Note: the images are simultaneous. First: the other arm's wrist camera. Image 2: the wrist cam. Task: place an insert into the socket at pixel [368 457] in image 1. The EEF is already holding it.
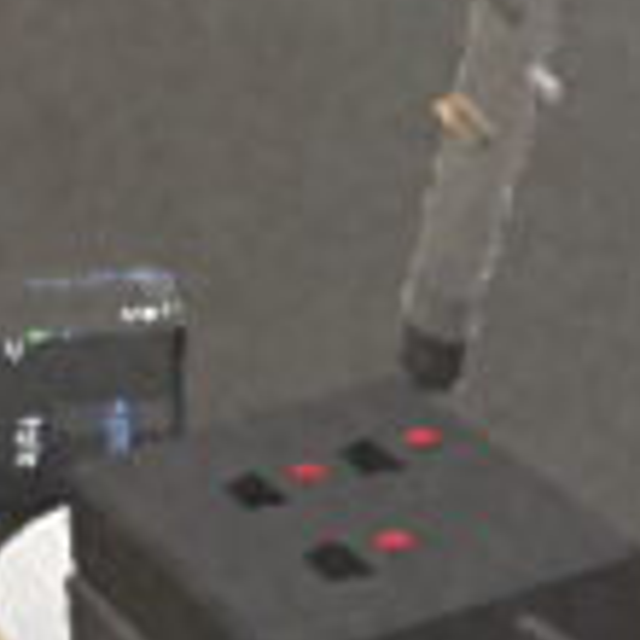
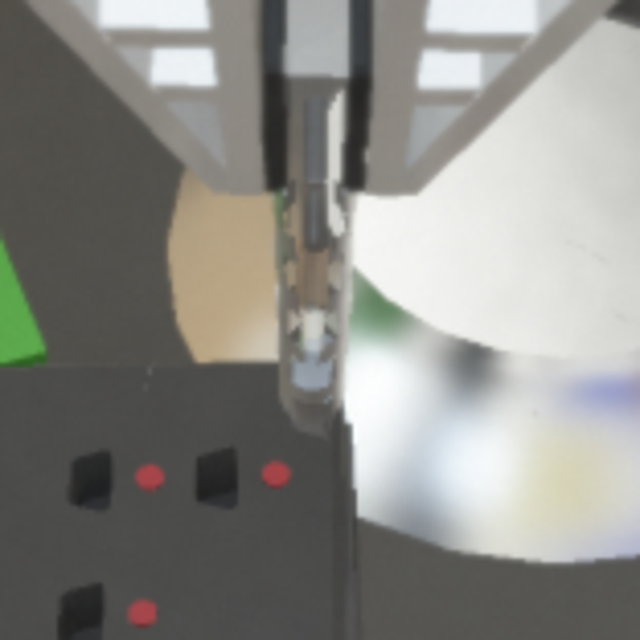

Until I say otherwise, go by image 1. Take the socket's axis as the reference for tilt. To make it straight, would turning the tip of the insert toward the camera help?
Yes

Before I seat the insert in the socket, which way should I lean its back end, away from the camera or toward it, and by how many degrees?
Away from the camera, by 15 degrees.

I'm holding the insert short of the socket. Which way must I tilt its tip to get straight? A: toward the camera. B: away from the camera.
A

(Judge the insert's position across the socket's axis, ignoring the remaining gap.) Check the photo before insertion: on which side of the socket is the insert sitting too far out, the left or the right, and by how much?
The right, 4.0 mm

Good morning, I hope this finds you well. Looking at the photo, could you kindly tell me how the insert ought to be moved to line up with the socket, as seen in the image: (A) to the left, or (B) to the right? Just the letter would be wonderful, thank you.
A

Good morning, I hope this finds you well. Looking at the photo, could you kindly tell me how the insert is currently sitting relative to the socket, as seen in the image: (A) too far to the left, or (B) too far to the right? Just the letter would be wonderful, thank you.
B

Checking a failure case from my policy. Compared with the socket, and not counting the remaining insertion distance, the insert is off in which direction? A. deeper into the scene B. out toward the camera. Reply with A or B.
A

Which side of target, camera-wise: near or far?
Far.

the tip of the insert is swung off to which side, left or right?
left

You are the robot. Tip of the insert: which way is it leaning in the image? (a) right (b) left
b

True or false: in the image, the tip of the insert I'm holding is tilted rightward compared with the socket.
False
